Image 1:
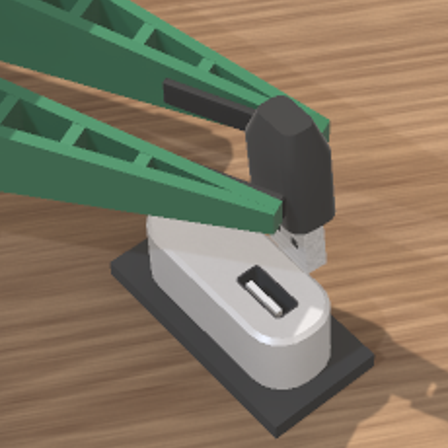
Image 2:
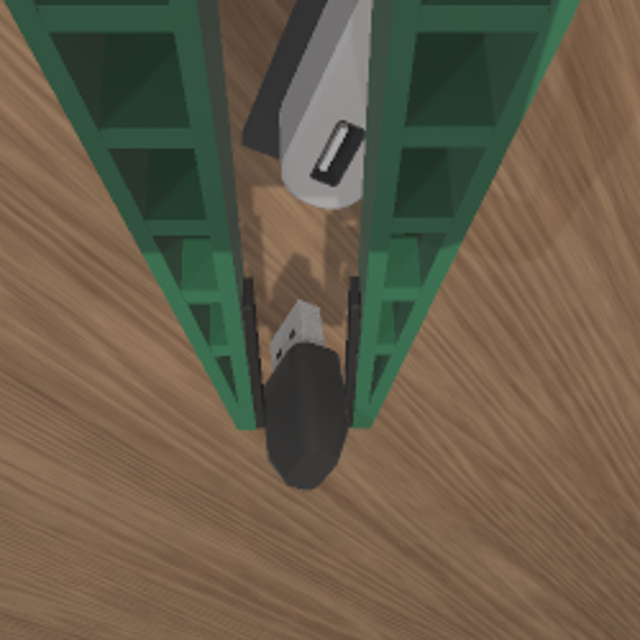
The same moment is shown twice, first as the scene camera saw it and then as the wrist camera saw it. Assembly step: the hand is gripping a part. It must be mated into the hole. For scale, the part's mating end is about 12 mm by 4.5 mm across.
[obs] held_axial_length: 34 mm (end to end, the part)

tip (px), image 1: [298, 250]
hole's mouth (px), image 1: [267, 291]
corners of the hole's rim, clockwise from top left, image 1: [237, 279], [256, 266], [297, 304], [277, 318]
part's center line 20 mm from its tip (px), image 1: [290, 172]
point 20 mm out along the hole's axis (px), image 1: [264, 228]
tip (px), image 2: [294, 325]
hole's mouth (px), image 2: [337, 154]
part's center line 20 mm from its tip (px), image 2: [303, 408]
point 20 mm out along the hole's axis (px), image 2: [343, 234]
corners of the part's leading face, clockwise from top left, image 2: [298, 298], [320, 306], [290, 350], [269, 344]
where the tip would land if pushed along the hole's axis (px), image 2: [289, 207]
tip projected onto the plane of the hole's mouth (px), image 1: [300, 347]
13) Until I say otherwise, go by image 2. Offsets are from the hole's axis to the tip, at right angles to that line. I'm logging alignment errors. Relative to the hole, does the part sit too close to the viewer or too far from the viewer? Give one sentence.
It sits too far from the viewer.
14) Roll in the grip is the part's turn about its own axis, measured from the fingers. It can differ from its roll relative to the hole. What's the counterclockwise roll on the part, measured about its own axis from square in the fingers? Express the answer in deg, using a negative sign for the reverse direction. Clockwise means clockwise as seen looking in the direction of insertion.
-28.9
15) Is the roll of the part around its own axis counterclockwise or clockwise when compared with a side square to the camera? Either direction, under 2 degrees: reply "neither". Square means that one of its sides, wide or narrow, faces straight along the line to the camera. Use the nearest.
clockwise
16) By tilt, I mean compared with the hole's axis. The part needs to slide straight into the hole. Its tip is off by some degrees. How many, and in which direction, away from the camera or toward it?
4.6 degrees, away from the camera.
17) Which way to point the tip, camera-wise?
Toward the camera.
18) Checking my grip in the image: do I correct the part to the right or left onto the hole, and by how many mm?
Right, 9.9 mm
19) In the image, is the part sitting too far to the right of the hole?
No
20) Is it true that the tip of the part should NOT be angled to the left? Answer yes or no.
yes
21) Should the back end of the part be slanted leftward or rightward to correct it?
It should be slanted leftward.
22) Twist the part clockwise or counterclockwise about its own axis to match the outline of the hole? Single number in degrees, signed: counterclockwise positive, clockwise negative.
4.5
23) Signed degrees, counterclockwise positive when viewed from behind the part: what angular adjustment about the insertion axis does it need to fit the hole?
+4.5
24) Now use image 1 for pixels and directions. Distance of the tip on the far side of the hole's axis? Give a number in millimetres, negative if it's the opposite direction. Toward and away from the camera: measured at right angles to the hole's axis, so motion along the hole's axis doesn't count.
-13.6
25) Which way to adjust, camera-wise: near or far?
Far.
